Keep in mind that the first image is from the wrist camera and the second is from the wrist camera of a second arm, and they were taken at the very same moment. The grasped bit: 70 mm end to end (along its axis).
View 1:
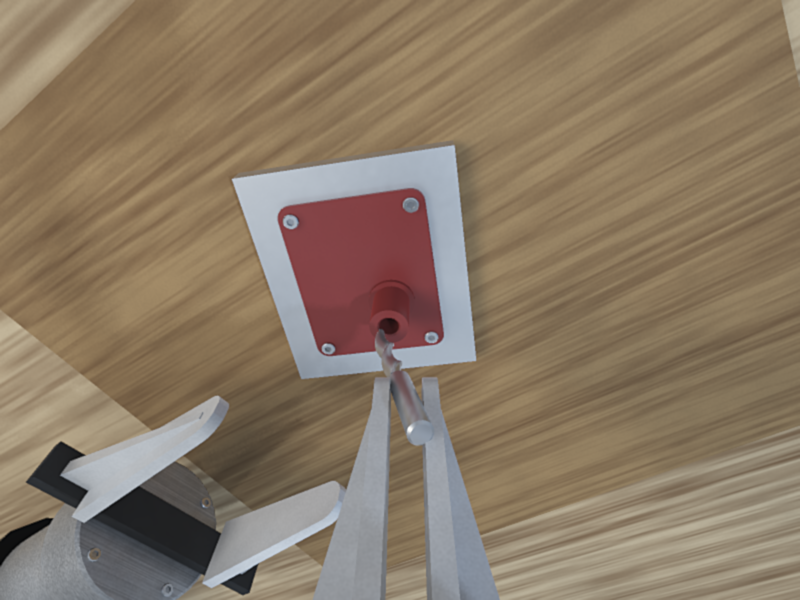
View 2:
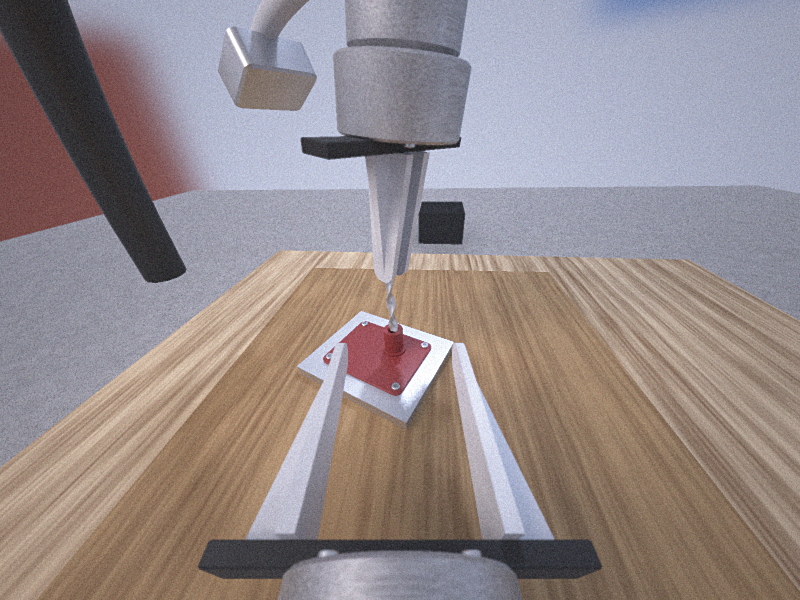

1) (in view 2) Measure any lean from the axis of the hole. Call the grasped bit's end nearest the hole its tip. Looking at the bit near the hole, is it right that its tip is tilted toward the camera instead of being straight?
Yes
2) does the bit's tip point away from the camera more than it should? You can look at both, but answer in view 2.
no
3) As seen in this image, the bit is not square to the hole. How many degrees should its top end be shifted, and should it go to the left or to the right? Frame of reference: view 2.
3 degrees, to the right
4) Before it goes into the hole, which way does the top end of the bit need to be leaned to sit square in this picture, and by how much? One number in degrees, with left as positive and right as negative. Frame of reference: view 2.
-3°
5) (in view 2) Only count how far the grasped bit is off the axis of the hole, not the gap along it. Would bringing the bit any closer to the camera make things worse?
Yes
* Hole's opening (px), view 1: (388, 327)
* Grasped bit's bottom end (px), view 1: (381, 337)
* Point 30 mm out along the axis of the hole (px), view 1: (383, 379)
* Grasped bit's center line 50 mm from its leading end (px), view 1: (405, 397)
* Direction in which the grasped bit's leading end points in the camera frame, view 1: [-0.19, -0.26, 0.95]
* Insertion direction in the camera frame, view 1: [0.03, -0.52, 0.86]
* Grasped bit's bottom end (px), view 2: (393, 330)
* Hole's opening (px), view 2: (393, 329)
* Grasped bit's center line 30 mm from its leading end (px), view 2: (389, 291)
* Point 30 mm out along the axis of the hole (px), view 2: (391, 296)
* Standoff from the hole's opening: 2.4 mm
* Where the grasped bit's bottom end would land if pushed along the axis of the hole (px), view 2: (393, 332)
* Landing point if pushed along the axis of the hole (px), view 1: (381, 334)
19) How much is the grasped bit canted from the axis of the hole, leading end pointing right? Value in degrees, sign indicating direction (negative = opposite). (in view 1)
-11
